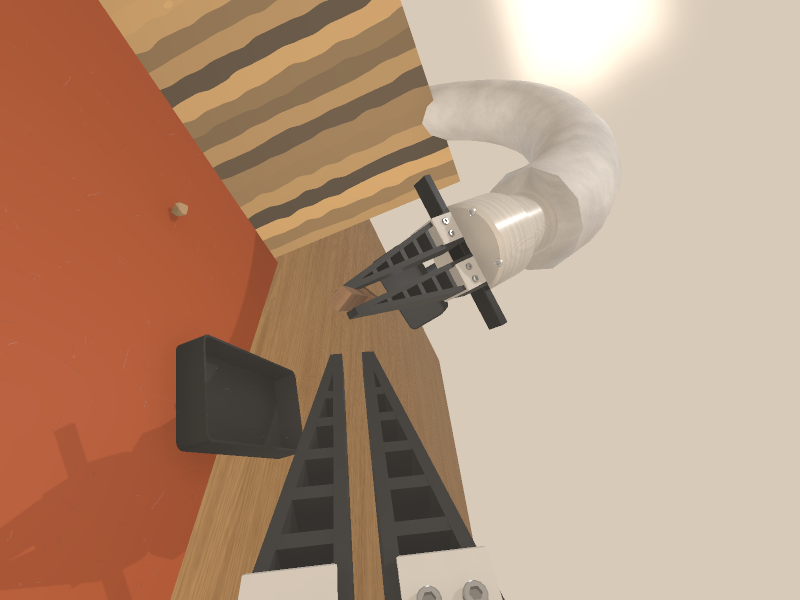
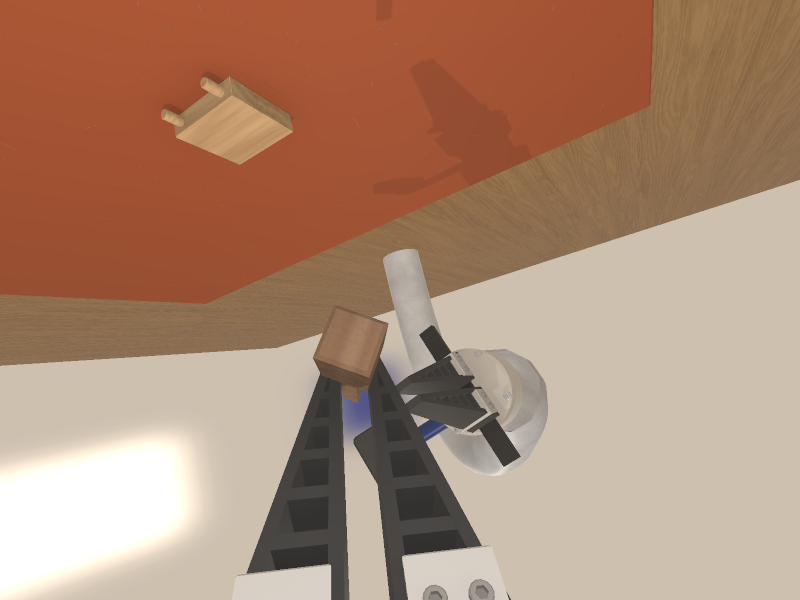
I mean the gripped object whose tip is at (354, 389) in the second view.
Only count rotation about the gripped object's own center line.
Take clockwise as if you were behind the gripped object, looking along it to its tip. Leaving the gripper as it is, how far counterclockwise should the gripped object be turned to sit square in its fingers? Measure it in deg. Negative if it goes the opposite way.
24

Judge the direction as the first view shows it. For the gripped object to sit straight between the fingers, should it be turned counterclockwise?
No

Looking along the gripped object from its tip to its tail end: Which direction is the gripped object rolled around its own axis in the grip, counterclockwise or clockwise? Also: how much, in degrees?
Counterclockwise, 24°

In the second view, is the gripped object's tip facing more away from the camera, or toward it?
Away
